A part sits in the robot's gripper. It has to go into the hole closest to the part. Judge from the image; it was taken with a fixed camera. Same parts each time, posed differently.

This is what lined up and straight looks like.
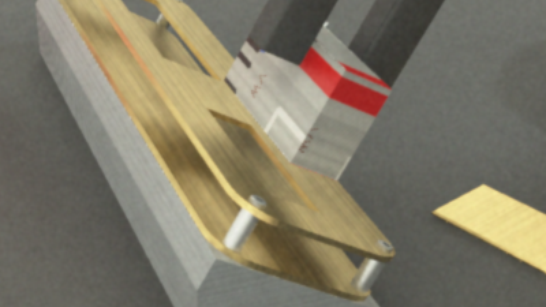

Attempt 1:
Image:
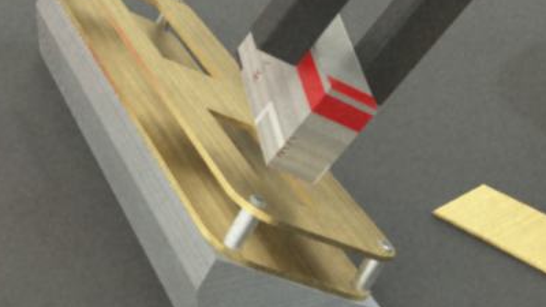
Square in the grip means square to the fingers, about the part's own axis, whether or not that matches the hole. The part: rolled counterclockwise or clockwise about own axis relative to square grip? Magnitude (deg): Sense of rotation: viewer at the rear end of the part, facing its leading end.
1° clockwise

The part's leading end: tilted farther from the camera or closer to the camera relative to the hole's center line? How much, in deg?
12° farther
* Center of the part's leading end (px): (272, 116)
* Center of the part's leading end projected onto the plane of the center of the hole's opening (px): (252, 150)
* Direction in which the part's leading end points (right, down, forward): [-0.53, 0.69, 0.49]

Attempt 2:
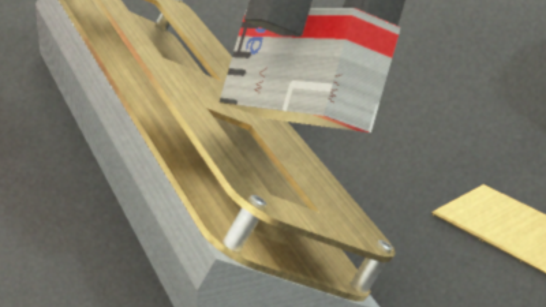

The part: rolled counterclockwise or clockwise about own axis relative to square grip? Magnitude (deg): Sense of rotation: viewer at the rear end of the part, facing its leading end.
0°

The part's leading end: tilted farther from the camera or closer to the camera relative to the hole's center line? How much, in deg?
19° closer
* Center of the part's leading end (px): (290, 116)
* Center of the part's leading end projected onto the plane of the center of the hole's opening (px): (262, 165)
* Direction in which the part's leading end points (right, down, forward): [-0.28, 0.96, -0.04]

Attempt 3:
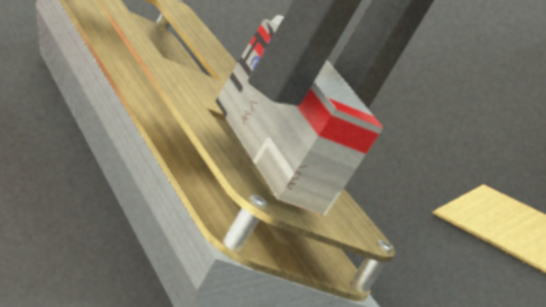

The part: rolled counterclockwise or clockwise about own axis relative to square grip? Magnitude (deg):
29° clockwise

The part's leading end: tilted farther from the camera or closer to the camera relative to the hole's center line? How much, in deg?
3° farther
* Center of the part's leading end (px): (267, 155)
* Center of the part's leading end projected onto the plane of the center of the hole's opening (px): (260, 166)
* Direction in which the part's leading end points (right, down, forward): [-0.48, 0.81, 0.35]

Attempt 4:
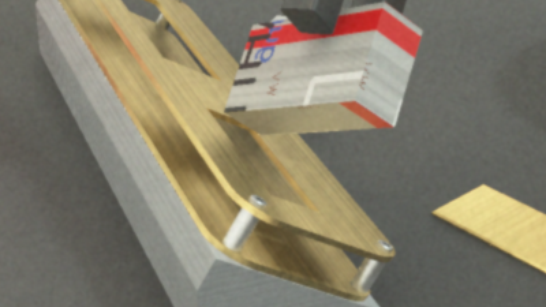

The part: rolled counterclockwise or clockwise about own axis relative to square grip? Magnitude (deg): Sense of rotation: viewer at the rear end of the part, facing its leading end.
19° clockwise

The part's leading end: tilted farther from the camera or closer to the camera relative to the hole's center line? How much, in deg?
32° closer
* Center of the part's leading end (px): (304, 119)
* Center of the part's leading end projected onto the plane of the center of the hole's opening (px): (272, 173)
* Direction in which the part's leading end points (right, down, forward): [-0.31, 0.91, -0.27]

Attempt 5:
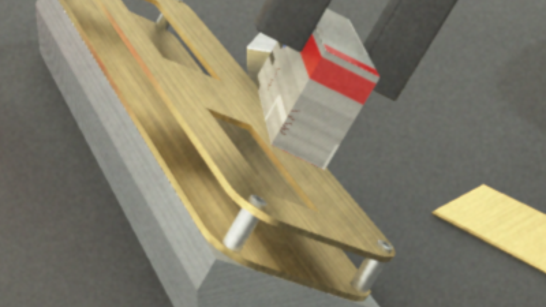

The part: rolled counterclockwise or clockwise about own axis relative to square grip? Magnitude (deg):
0°

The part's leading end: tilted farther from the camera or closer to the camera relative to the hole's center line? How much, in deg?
2° farther
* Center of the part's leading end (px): (287, 122)
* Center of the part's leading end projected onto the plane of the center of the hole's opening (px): (264, 162)
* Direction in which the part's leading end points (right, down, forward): [-0.46, 0.83, 0.33]
